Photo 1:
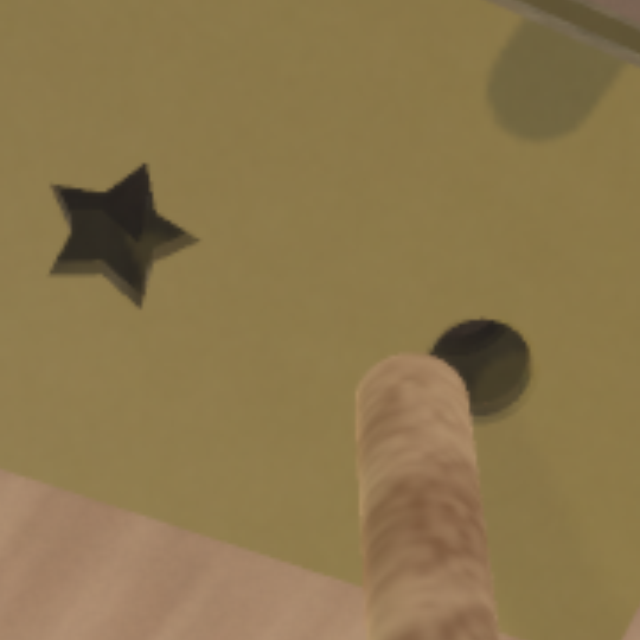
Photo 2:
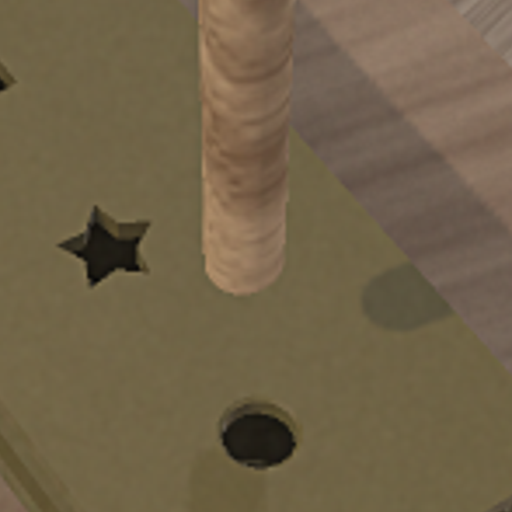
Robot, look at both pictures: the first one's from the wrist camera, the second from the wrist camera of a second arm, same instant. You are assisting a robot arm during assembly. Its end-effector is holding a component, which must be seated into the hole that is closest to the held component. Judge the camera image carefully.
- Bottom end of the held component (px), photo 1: (411, 404)
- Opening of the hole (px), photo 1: (480, 370)
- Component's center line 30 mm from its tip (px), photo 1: (429, 599)
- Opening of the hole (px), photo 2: (260, 432)
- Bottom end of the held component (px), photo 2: (244, 260)
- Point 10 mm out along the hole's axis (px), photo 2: (267, 389)
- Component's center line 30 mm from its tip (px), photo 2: (246, 84)
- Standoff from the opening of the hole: 21.4 mm
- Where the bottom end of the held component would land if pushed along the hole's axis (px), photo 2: (230, 362)
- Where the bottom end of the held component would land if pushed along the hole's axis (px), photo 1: (386, 303)

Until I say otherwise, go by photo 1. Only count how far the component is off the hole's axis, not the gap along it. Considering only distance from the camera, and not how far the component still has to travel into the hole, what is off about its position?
It is too close to the camera

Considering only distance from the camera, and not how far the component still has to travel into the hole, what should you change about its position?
Move it farther from the camera

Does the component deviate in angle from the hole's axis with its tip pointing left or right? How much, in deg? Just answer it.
Right, 4°
